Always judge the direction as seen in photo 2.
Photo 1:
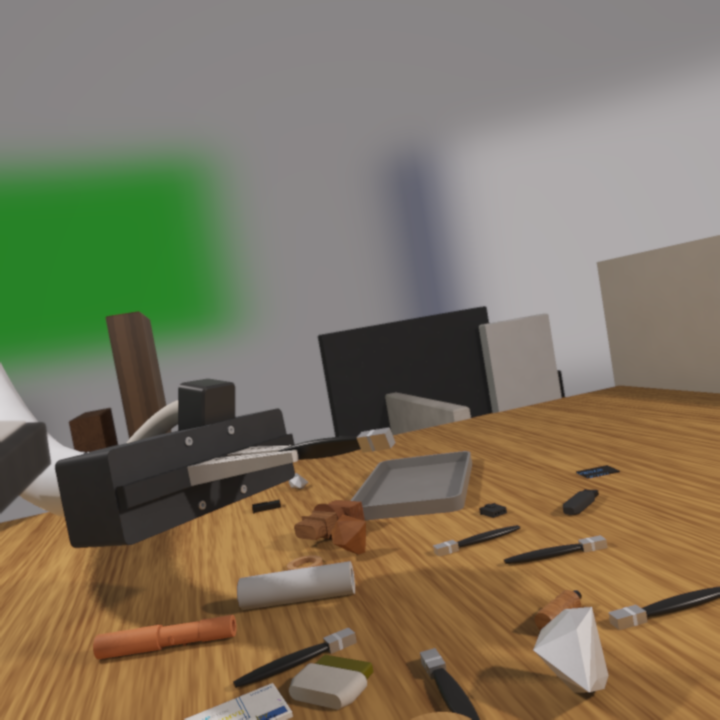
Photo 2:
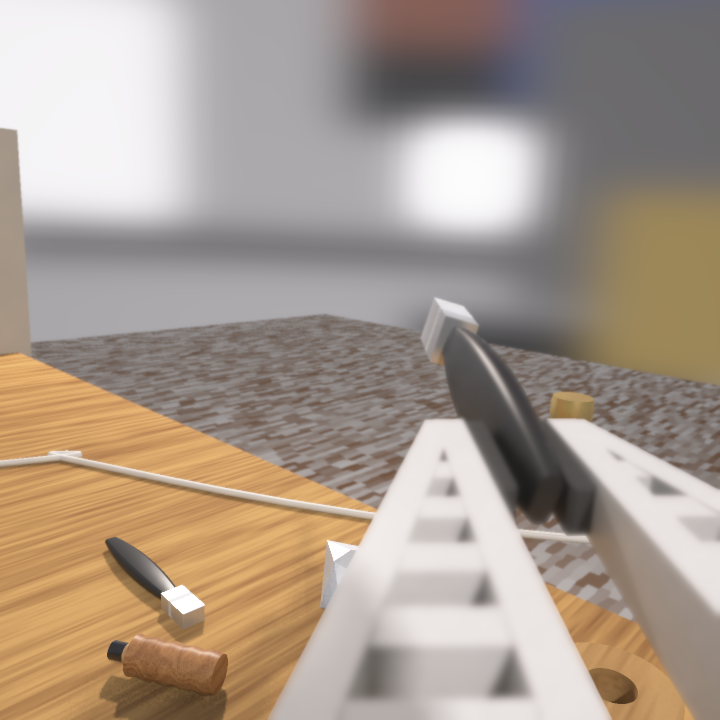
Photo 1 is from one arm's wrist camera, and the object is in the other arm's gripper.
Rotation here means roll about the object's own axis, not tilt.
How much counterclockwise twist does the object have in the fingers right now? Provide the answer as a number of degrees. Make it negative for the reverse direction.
-17

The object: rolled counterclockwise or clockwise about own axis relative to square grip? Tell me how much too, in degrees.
17° clockwise

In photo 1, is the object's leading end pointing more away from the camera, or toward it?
Toward
